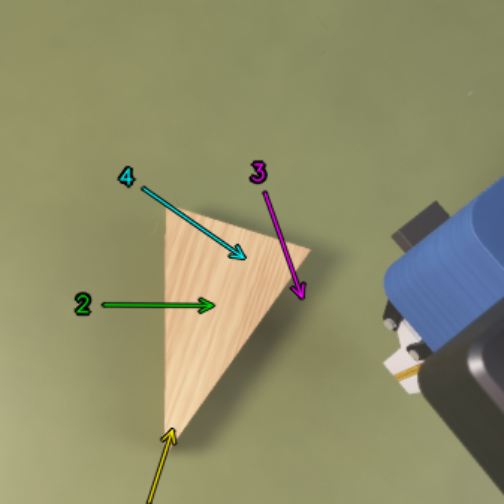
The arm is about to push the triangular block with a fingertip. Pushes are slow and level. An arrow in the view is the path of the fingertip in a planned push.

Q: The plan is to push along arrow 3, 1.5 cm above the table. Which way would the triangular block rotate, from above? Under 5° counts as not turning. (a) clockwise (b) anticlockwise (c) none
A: a
